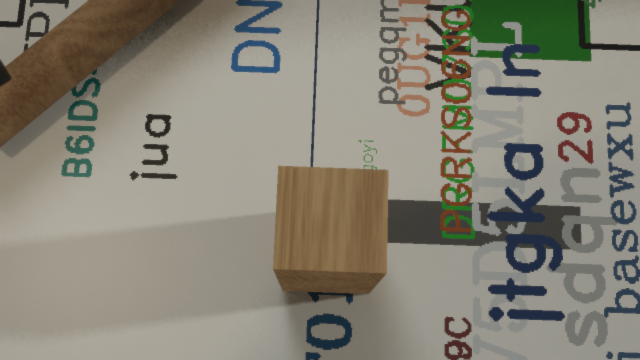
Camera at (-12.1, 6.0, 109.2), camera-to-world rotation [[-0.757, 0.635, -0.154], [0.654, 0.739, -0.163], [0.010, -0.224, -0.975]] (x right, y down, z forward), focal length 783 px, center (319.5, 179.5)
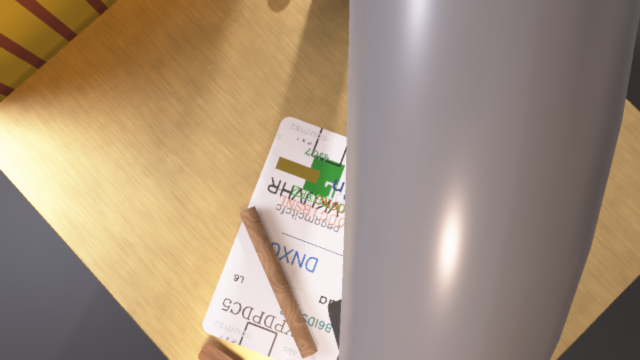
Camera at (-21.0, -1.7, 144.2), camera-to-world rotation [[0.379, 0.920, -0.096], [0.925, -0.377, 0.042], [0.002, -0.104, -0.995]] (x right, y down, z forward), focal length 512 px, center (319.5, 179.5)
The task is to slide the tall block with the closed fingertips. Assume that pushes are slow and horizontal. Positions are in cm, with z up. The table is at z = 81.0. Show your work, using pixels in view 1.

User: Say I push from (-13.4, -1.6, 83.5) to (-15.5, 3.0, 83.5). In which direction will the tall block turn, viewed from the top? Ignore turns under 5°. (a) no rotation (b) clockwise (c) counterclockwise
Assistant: Center of mass: (329, 237)
Path: (192, 161) to (328, 222)
Looking along the push, its line passes 0.6 cm left of the center of mass.
Pushing on the left turns it clockwise.
Answer: b
